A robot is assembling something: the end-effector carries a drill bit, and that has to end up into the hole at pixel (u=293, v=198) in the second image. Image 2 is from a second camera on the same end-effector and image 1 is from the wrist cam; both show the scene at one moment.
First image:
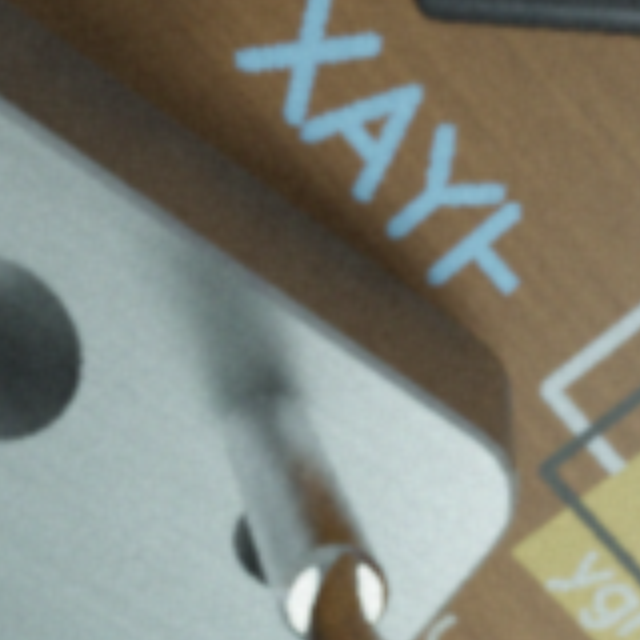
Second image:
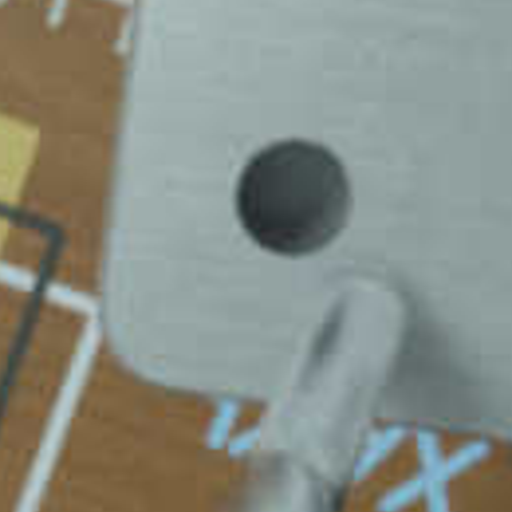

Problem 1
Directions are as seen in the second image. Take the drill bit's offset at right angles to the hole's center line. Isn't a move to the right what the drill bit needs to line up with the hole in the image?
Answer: No
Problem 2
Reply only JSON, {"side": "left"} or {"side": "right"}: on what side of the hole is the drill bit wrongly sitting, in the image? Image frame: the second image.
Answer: {"side": "right"}
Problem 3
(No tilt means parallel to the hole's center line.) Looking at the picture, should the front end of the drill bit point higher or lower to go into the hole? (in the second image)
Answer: lower
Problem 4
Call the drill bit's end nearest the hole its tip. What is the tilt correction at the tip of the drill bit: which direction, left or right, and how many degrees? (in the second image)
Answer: Left, 13°
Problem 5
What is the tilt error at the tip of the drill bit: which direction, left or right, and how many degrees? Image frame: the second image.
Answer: Right, 13°
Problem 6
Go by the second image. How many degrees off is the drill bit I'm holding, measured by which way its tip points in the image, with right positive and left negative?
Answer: 13°
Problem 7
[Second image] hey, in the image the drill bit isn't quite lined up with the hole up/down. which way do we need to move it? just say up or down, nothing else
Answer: up
